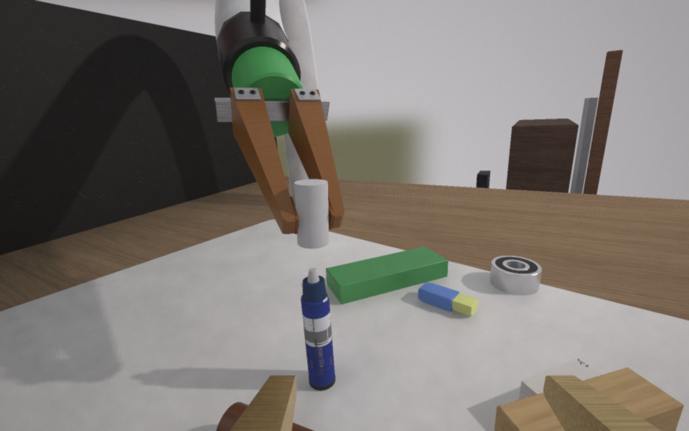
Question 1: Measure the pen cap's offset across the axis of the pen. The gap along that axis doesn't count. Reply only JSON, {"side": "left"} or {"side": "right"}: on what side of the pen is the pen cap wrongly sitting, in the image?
{"side": "right"}

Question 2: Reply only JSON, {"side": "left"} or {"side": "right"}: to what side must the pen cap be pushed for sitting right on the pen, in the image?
{"side": "left"}

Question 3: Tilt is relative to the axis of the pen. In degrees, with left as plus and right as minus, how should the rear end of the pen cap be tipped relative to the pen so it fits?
+3°

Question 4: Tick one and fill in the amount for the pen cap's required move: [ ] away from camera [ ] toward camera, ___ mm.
Toward camera, 3.3 mm

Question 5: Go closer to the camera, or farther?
Closer.

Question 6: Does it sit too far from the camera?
Yes.
